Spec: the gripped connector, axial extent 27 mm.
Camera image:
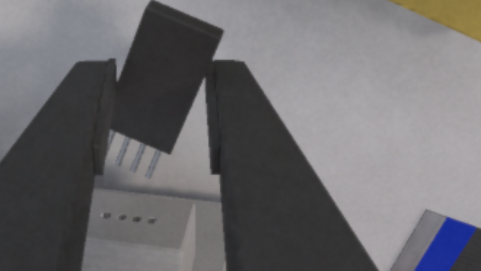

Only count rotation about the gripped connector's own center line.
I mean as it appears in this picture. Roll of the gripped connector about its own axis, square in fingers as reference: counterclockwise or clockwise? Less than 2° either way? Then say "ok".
Clockwise

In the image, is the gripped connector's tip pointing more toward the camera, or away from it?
Away

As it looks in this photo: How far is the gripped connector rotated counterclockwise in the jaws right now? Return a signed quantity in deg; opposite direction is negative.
-12

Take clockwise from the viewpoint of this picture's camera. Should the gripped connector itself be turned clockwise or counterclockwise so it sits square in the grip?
Counterclockwise

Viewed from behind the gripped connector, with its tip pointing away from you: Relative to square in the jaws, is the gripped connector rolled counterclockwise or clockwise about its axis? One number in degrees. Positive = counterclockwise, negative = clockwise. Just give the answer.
-12
